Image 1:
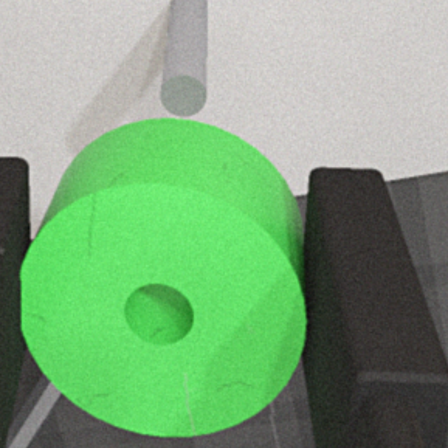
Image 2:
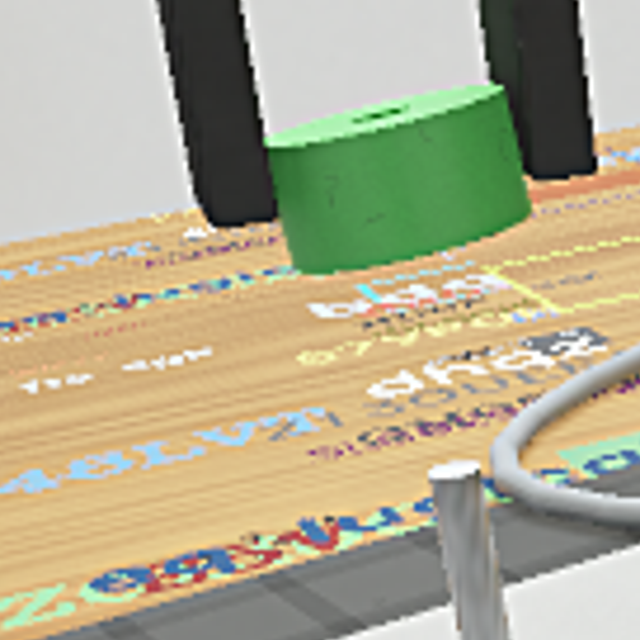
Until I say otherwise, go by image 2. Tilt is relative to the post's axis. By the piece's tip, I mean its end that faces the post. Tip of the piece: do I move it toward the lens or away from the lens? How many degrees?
Away from the lens, 2°

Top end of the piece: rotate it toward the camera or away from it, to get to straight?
Toward

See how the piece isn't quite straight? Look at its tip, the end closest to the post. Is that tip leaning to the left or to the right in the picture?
Right

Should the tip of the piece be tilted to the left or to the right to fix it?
The tip should be tilted to the left.

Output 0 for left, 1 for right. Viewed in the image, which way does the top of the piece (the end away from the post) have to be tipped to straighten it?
1

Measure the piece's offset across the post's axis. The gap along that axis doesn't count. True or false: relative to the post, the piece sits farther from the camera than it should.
False

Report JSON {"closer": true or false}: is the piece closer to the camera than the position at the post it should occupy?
{"closer": true}
